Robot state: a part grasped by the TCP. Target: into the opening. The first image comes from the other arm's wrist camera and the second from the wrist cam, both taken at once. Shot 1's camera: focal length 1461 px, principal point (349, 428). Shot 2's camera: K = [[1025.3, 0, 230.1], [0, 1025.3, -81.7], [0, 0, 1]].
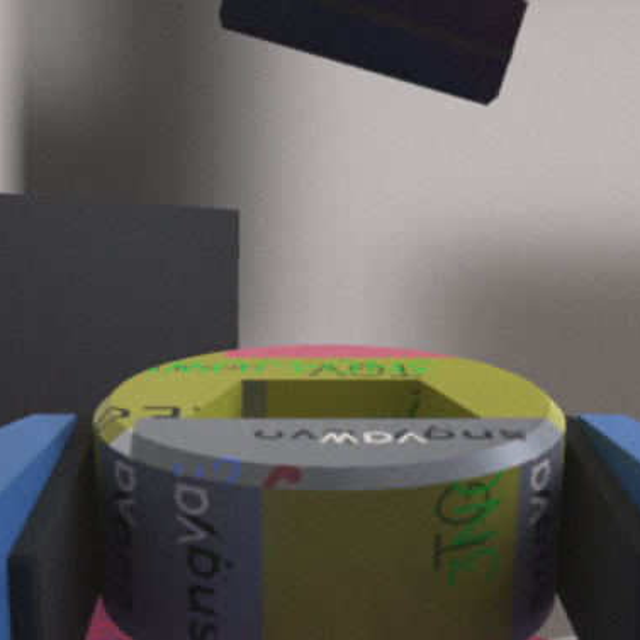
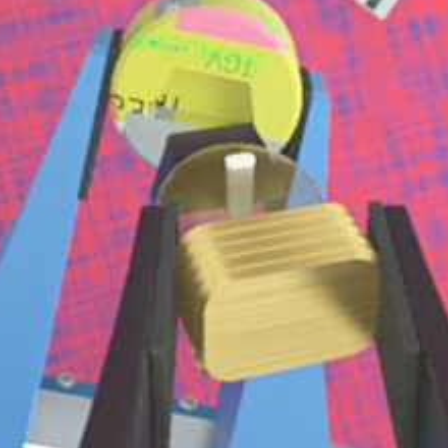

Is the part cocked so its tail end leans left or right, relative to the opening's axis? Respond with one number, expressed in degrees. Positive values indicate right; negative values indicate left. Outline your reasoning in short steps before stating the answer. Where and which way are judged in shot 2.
Tip at (209, 154)
30 mm back along its center line: (256, 246)
If it were straight, that would be at (208, 239)
The difference has a component of 48.9 px right
At about 6.05 px/mm, that's 48.9 / 6.05 = 8.1 mm
Its tail end leans asin(8.1 / 30) = 16° that way, so its tip points left
So: 16
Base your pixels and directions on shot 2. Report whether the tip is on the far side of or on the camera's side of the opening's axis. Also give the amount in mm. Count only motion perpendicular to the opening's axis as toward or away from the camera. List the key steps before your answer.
Shot 2: tip at (209, 154), opening at (206, 101)
Shot 1: tip at (340, 59), opening at (332, 398)
Let g be the gap along the axis, d the offset away from shot 2's camera, and s the offset to the right in shot 2
s ≈ 0.9 mm
In shot 2 it looks 10.1 mm out along the axis: 0.41 g + 0.91 d = 10.1
In shot 1 it looks 29.0 mm out along the axis: 0.96 g - 0.27 d + 0.06 s = 29.0
Solving: g = 29.5 mm, d = -2.2 mm
So: camera's side, 2.2 mm
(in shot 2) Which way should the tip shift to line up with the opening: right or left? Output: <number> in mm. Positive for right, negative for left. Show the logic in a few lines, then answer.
Tip at (209, 154), opening at (206, 101)
Gap along the axis ≈ 29.5 mm
Pushed straight in, it lands at (211, 92)
Its miss has a component of 4.1 px right
Scale that way ≈ 4.53 px/mm
Offset = 4.1 / 4.53 = 0.9 mm
So: -0.9
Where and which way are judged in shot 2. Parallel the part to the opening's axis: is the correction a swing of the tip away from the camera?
yes
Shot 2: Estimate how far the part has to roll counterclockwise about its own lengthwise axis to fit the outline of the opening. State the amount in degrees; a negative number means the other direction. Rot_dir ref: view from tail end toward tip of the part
-13
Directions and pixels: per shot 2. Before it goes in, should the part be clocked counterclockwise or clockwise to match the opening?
clockwise
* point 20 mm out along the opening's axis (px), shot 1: (334, 174)
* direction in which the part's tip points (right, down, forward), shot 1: [-0.29, 0.92, 0.28]
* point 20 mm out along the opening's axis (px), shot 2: (205, 142)
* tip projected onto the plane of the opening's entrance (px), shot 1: (337, 391)
